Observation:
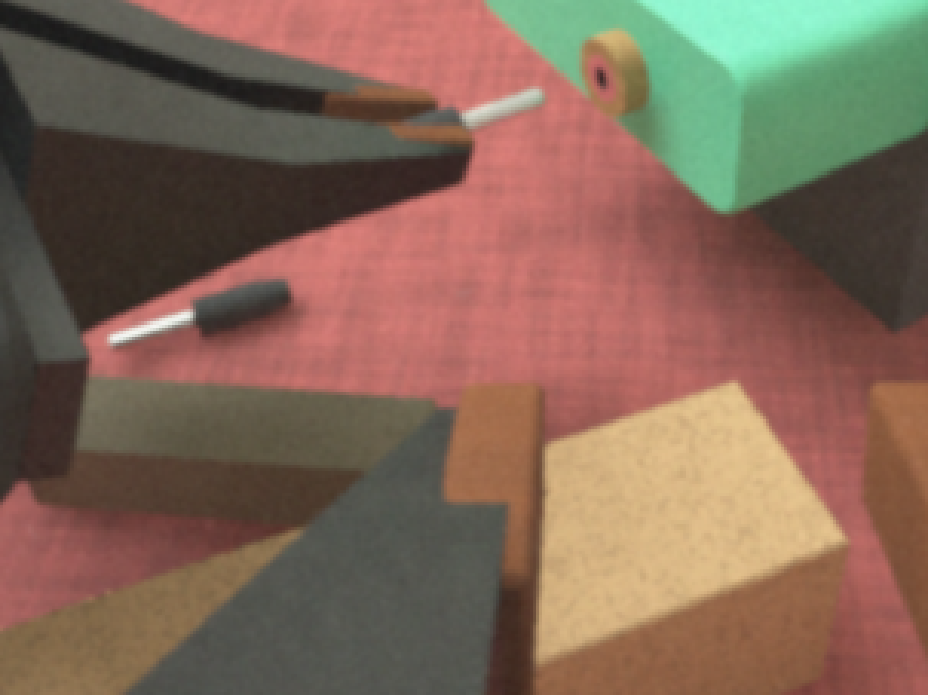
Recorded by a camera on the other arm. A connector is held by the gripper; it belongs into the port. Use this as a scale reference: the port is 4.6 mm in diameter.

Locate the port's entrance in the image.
(602, 78)
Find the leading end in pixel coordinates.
(541, 96)
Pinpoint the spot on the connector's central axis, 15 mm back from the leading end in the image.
(472, 122)
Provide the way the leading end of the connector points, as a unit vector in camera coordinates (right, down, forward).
[0.84, -0.35, 0.42]
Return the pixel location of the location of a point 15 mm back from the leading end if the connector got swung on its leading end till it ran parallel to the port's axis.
(472, 121)
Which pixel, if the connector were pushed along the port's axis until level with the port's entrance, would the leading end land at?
(581, 82)
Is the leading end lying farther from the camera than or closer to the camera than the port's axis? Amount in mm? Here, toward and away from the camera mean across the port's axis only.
farther, 8.8 mm
